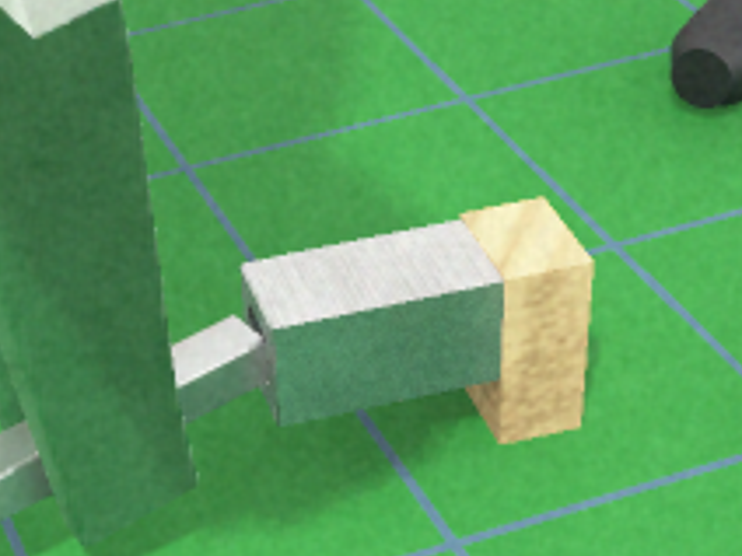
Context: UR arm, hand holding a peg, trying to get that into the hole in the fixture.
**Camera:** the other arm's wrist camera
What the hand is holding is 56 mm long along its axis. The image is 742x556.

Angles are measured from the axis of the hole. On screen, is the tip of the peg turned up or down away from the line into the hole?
up

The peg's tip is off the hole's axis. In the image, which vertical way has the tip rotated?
Up

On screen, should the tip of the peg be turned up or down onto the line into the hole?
down

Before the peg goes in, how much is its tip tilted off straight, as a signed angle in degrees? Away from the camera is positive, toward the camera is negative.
+16°
